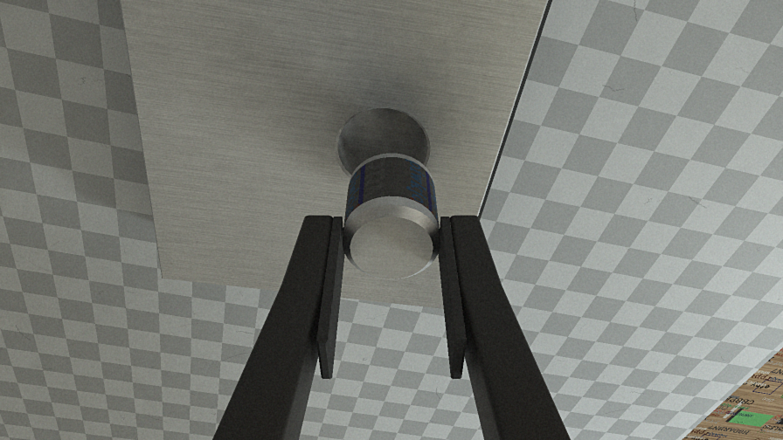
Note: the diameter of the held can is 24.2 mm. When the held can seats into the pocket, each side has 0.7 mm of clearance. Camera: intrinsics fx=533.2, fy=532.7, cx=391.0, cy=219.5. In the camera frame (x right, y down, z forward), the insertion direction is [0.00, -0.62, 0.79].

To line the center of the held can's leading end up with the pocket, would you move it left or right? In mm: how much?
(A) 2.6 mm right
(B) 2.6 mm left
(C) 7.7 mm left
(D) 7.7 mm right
B

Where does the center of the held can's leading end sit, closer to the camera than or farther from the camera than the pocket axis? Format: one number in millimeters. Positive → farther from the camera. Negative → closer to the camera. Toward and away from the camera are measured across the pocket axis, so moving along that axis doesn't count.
7.6

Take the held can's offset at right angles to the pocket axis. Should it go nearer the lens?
Yes

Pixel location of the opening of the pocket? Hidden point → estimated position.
[382, 150]

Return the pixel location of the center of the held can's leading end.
[391, 186]

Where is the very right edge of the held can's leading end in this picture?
[426, 186]

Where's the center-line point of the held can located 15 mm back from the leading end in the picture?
[391, 218]

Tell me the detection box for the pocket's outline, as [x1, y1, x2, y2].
[337, 109, 427, 187]

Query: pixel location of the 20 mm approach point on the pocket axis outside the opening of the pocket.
[381, 190]

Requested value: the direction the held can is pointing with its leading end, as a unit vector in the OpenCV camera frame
[0.00, -0.62, 0.79]

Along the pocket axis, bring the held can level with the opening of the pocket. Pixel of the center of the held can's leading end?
[391, 173]

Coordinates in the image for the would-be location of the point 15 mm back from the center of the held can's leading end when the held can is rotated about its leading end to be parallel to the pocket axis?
[391, 218]

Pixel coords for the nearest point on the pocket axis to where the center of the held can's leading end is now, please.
[382, 163]

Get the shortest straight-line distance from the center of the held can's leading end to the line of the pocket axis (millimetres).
8.1
